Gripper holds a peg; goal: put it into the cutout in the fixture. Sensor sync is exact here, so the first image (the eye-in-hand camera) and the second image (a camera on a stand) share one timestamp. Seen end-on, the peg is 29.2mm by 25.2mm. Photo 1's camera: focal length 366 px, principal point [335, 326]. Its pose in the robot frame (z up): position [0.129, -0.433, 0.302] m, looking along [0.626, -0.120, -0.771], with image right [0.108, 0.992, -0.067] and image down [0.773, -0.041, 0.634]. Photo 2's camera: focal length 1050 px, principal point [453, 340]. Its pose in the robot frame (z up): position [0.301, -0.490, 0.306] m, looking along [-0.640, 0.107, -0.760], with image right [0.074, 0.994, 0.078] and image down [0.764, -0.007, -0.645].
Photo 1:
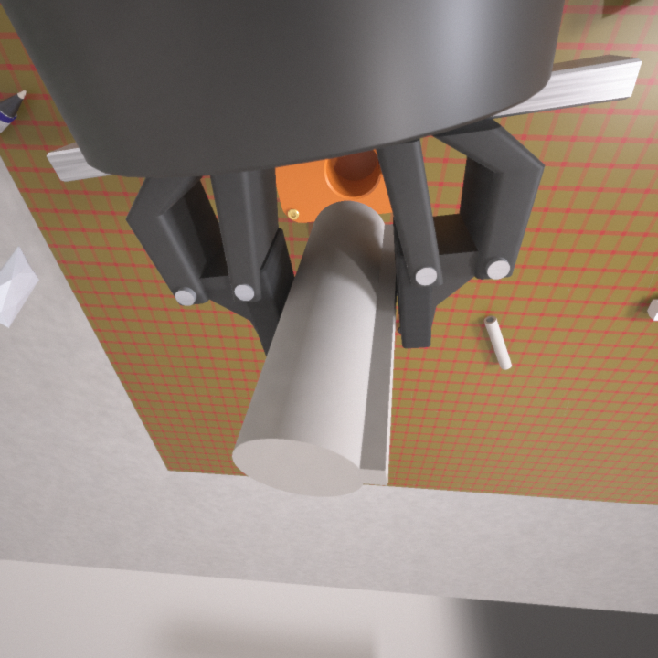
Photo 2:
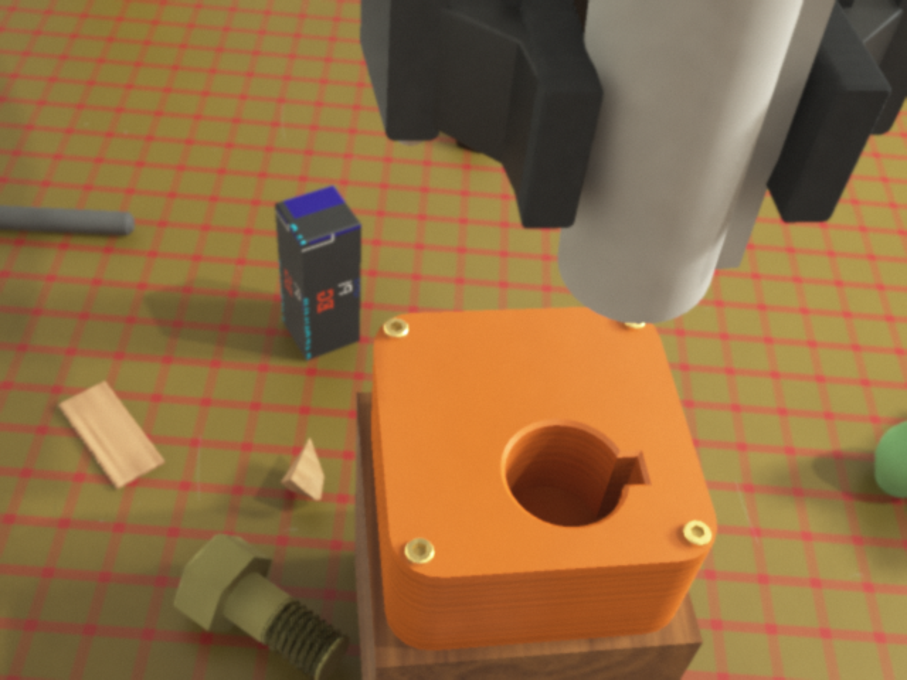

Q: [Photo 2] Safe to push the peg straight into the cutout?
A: Not yet. Swing the peg's back end 3° right and 8° to the far side, pivoting on its tip. Move the peg 1.2 mm left and 1.5 mm to the far side. Then push it straight in.
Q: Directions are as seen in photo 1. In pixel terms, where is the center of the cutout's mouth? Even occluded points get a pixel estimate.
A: [352, 170]
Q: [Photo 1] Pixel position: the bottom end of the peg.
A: [349, 235]
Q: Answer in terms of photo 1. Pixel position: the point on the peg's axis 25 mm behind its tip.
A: [339, 282]
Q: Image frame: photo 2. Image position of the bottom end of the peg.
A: [634, 260]
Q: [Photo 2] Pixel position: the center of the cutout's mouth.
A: [565, 471]
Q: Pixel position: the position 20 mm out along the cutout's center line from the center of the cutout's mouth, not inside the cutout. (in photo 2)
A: [581, 416]
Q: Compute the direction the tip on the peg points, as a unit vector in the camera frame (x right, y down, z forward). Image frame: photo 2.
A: [0.01, 0.55, 0.83]
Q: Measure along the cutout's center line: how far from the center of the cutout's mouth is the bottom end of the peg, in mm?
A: 65.7 mm
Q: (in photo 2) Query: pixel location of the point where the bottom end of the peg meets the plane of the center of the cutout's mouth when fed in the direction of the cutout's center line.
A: [569, 479]
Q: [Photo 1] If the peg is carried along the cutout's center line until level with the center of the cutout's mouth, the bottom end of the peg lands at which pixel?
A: [354, 174]
